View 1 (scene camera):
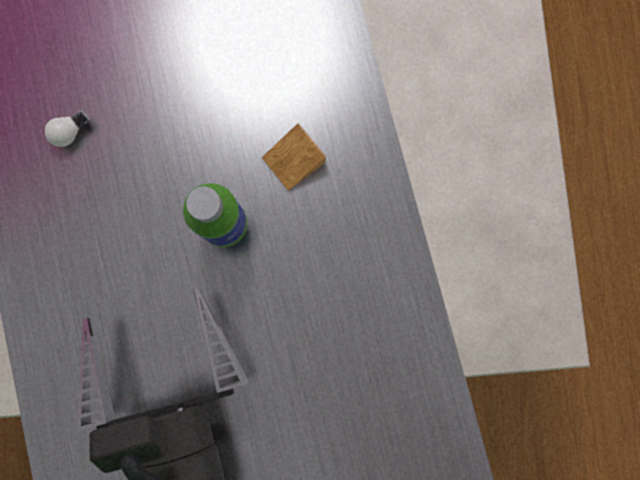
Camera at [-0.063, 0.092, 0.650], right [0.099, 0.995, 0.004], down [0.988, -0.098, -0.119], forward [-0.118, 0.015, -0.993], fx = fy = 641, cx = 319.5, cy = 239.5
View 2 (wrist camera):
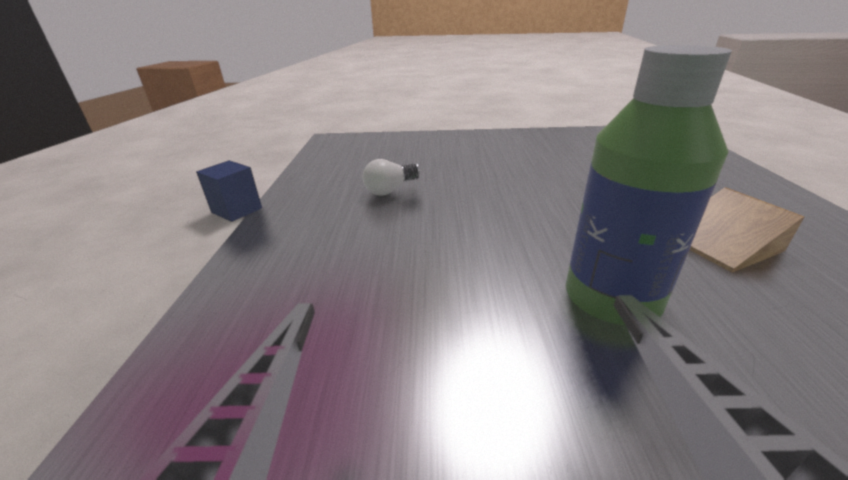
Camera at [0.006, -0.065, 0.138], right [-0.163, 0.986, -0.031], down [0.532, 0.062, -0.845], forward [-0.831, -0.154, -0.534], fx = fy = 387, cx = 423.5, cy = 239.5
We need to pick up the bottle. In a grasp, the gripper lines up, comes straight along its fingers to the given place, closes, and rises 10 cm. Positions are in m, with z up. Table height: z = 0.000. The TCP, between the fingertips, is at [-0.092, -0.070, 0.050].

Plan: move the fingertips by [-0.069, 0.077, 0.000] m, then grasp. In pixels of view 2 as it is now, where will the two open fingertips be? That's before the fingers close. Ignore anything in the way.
[534, 219] and [757, 213]

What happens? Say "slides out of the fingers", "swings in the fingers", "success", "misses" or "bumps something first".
success
